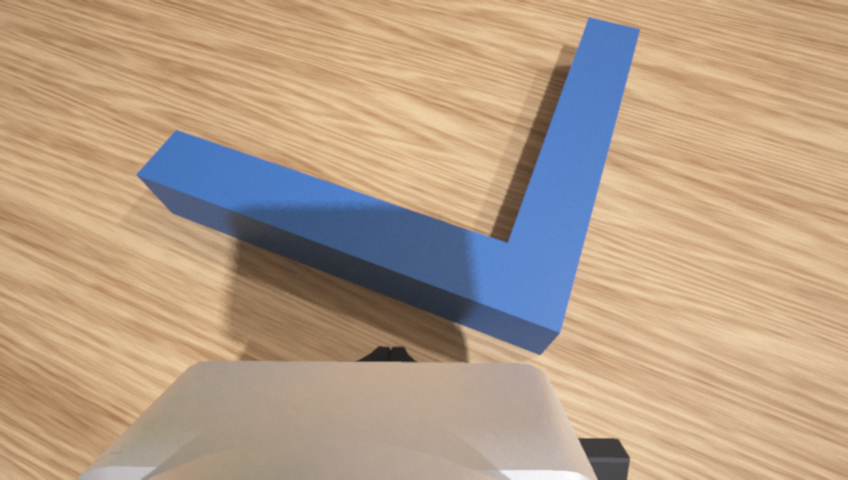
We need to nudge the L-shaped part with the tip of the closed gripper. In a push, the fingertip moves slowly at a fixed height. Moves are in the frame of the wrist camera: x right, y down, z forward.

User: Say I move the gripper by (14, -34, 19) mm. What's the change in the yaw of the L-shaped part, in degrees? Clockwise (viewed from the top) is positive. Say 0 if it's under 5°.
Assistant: 0

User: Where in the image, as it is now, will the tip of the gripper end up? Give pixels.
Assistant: (439, 237)

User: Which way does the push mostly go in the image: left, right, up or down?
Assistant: up
